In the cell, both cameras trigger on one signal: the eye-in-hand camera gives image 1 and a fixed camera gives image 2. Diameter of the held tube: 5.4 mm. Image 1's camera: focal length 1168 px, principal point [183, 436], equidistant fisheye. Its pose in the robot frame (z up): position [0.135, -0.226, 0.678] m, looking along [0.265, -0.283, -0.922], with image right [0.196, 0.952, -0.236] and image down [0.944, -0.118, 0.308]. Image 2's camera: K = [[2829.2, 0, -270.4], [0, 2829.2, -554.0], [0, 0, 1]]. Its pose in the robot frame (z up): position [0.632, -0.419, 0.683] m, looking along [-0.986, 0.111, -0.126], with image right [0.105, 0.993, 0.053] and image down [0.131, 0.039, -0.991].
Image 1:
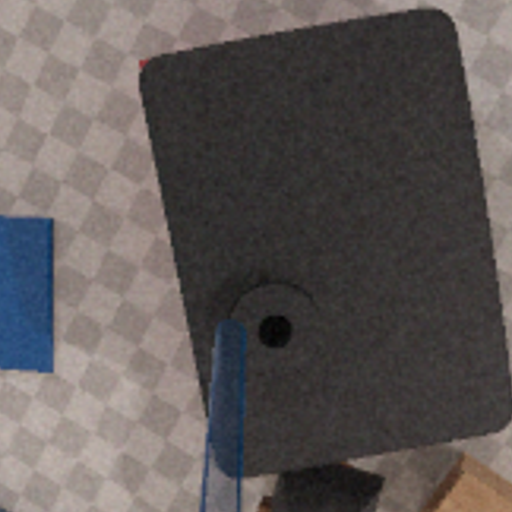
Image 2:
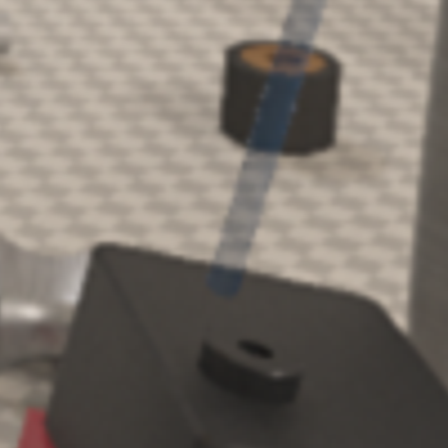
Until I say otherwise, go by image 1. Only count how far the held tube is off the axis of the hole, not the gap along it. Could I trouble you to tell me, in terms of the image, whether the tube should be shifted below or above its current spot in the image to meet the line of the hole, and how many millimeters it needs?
Below, 1.3 mm
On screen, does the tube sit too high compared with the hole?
Yes
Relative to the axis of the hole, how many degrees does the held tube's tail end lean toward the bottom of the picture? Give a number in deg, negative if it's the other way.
9
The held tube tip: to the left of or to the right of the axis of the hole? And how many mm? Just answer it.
8.2 mm left
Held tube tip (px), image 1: [230, 333]
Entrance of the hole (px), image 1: [275, 331]
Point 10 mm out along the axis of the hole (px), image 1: [277, 342]
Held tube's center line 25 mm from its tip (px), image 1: [227, 388]
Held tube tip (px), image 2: [221, 288]
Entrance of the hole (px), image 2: [255, 349]
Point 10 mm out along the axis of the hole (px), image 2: [270, 295]
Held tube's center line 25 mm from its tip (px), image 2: [259, 162]
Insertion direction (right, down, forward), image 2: [-0.25, 0.96, 0.10]
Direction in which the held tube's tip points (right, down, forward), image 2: [-0.22, 0.94, 0.26]
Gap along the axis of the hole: 8.5 mm
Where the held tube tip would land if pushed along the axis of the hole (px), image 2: [208, 333]
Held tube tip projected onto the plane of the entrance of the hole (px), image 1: [230, 324]
